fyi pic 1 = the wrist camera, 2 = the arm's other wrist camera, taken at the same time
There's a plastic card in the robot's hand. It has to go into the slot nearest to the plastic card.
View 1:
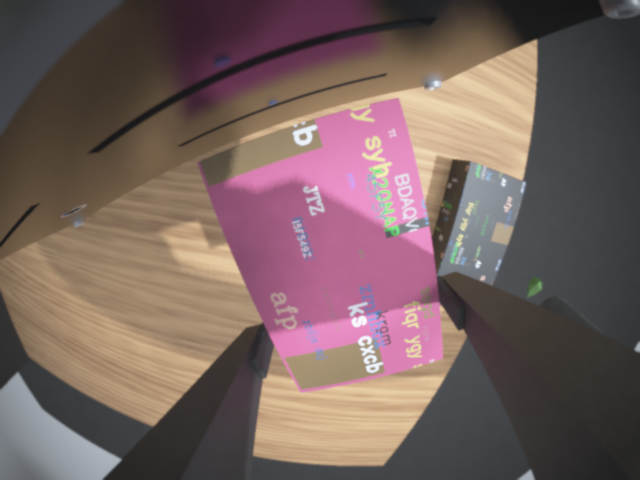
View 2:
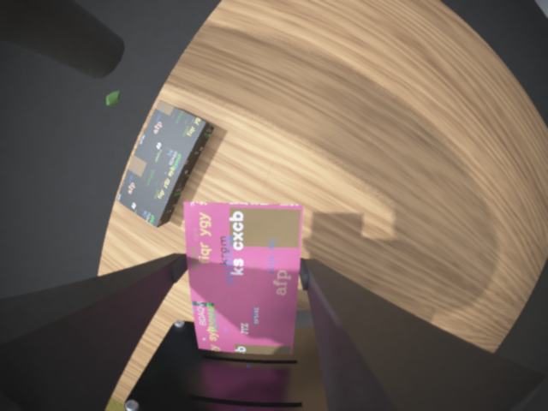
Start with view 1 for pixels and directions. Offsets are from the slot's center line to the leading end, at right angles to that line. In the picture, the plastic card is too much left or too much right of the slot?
Too much right
